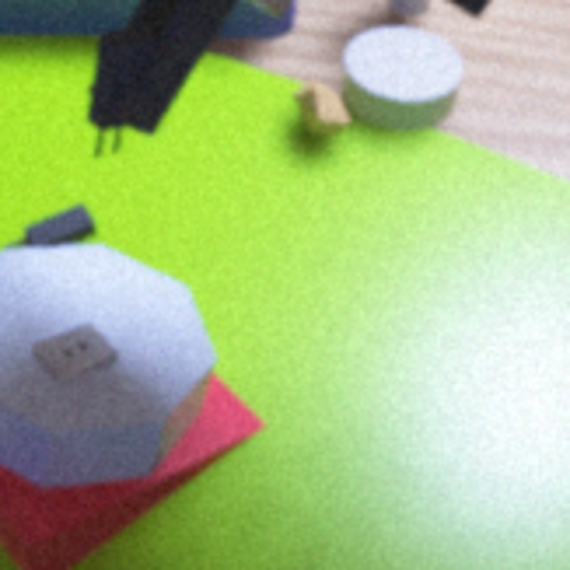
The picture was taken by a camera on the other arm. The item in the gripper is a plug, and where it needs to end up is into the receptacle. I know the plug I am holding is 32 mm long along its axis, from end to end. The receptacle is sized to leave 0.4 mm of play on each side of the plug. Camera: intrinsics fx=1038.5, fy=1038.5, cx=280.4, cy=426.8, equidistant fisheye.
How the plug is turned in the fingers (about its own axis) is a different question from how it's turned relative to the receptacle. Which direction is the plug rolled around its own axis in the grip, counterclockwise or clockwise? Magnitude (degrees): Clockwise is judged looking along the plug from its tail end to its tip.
Hard to tell from this view: probably between 19° clockwise and 30° counterclockwise. A closer look or another angle would help.

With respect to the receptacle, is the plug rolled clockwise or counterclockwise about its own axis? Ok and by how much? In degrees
Can't tell exactly from this view: probably between 37° clockwise and 12° counterclockwise. I'd look again from closer, or from another side.
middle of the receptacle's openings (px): (75, 349)
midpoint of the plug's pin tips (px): (107, 154)
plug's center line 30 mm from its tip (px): (128, 41)
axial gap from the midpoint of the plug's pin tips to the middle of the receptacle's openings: 63.1 mm
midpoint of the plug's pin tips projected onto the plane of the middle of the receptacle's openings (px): (75, 348)
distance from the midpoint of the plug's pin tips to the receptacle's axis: 0.4 mm
